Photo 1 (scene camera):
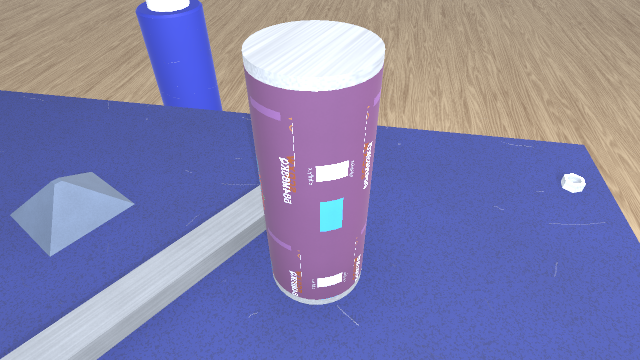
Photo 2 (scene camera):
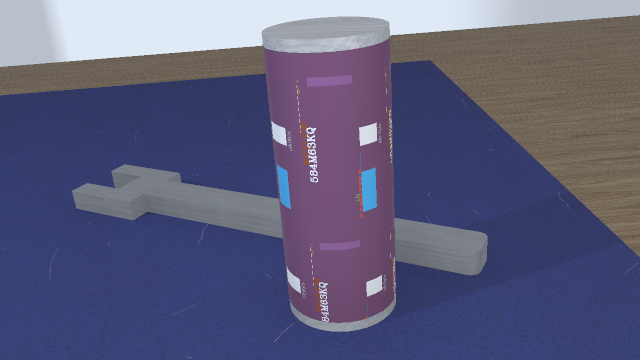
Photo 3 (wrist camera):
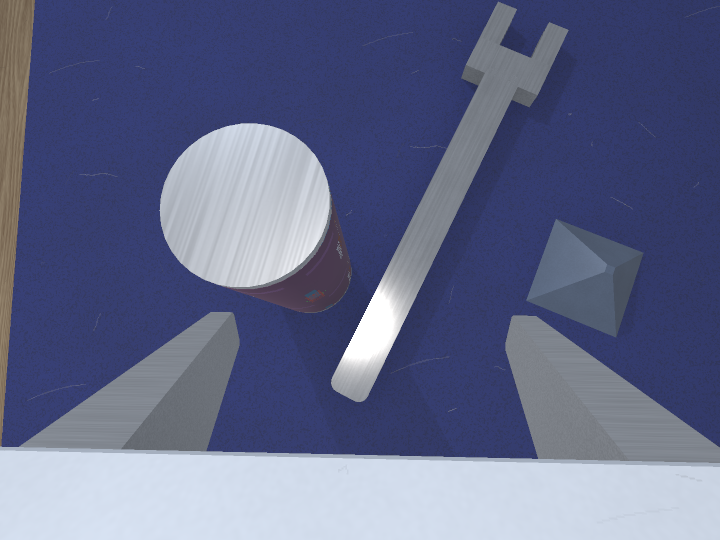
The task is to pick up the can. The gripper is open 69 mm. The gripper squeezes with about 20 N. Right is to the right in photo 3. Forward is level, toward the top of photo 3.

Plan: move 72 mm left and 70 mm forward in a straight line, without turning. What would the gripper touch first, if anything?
Nothing
